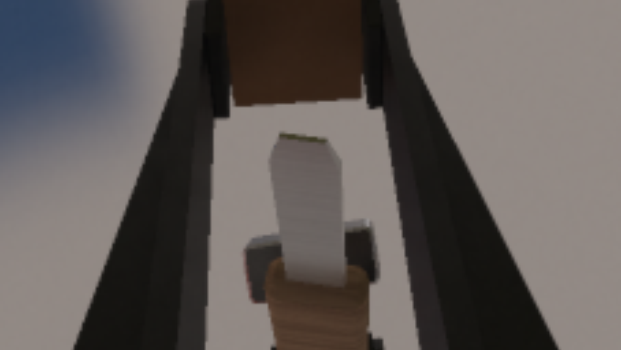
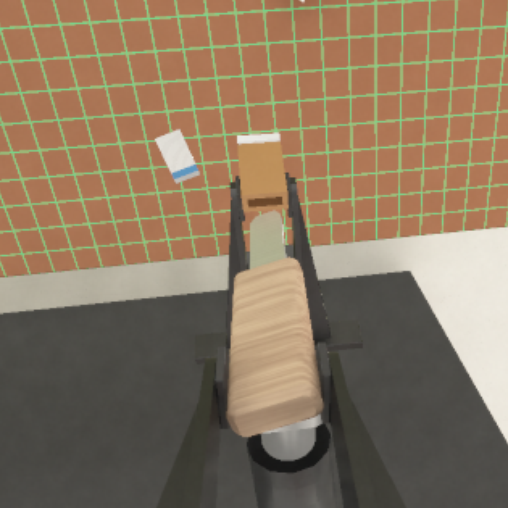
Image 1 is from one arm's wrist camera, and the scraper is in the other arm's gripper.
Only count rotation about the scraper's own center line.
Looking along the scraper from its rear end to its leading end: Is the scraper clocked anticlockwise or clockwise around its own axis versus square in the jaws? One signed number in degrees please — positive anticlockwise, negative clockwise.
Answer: +17
